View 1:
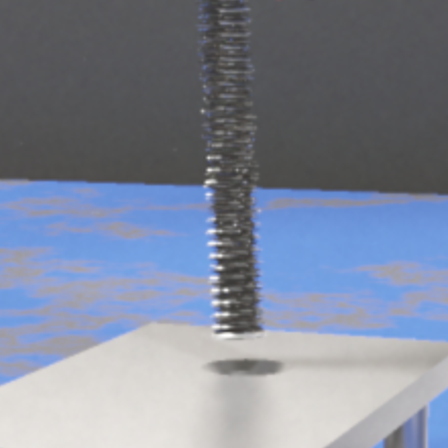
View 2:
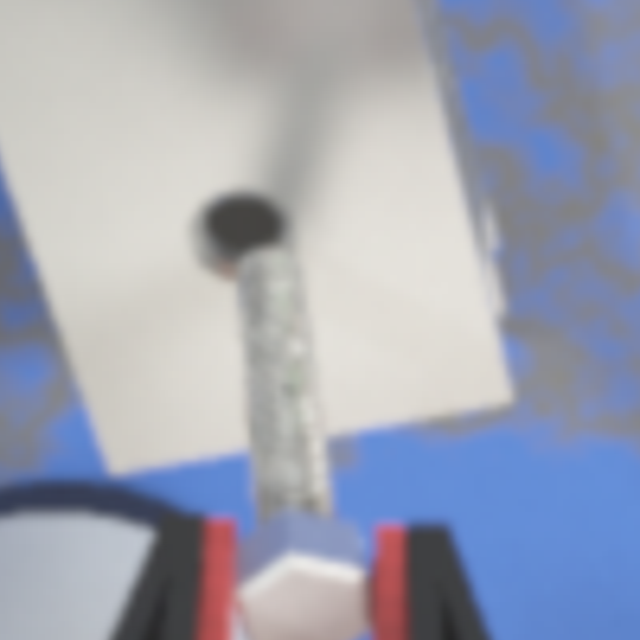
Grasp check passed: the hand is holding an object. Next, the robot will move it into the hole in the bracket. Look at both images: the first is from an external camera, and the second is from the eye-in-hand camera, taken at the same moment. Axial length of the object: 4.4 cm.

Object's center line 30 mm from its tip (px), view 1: (225, 53)
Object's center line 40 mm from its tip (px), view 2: (302, 581)
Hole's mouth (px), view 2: (242, 236)

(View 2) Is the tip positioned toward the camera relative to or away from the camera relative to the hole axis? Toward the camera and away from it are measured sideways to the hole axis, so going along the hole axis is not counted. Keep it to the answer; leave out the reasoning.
Away
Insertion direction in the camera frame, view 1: [-0.03, 0.99, 0.14]
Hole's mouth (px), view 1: (246, 367)
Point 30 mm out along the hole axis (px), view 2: (225, 436)
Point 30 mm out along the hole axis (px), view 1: (249, 80)

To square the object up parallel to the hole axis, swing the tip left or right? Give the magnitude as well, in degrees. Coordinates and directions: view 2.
Right, 5°

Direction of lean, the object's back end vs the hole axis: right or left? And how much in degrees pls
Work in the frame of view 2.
Right, 5°
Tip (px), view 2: (269, 274)

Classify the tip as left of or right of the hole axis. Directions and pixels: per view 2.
Right

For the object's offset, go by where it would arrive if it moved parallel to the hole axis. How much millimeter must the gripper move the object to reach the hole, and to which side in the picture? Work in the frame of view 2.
3 mm to the left

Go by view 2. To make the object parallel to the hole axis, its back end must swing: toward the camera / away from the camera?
Toward

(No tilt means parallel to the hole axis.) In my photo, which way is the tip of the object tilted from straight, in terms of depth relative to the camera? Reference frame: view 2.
Toward the camera
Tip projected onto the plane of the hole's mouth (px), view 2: (270, 259)
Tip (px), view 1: (239, 337)
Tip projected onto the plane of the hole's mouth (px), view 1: (239, 361)
